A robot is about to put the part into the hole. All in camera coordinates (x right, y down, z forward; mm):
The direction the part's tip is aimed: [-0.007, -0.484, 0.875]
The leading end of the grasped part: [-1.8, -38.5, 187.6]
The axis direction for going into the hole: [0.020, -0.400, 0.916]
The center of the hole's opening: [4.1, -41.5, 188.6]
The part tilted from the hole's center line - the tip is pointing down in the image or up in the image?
Up
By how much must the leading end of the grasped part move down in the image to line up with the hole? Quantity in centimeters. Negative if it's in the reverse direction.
-0.2
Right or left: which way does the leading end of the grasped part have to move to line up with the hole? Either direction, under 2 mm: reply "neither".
Right
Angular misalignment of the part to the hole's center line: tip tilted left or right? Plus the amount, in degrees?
Left, 1.6°
